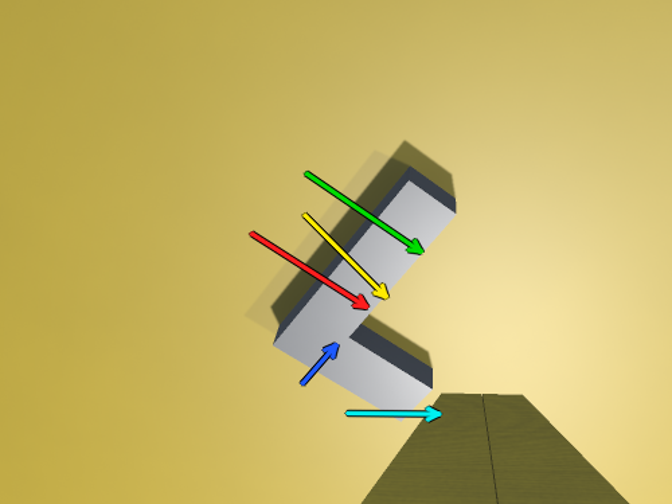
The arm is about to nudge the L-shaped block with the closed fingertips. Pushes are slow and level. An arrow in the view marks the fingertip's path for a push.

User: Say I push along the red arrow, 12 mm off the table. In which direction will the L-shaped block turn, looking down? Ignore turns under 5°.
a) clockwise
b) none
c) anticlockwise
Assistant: b
